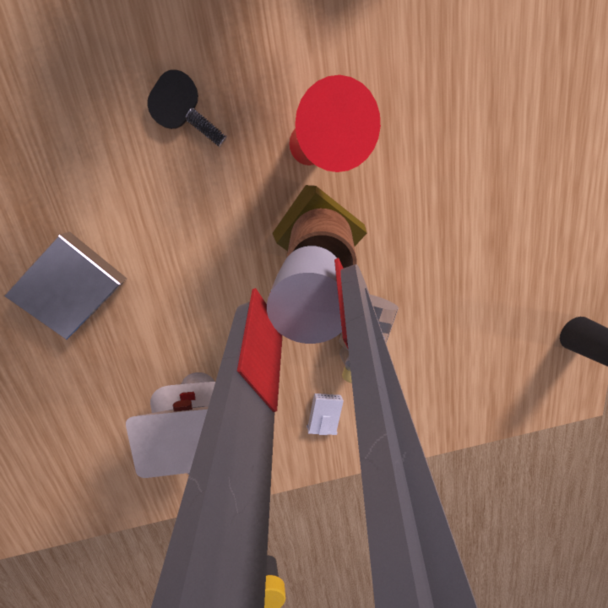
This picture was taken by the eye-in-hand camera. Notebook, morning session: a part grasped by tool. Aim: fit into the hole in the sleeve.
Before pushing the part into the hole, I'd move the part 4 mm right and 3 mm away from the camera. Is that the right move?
Yes. It's already straight, so go ahead.
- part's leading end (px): (311, 274)
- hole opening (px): (321, 265)
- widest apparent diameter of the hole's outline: 63 px
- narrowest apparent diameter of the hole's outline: 57 px
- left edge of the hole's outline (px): (289, 264)
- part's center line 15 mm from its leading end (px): (310, 293)
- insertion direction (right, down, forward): [0.03, -0.54, 0.84]
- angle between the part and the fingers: 8°
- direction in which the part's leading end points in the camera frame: [0.05, -0.55, 0.84]
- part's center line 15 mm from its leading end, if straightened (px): (310, 293)
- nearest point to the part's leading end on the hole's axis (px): (321, 280)
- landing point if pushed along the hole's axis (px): (312, 258)
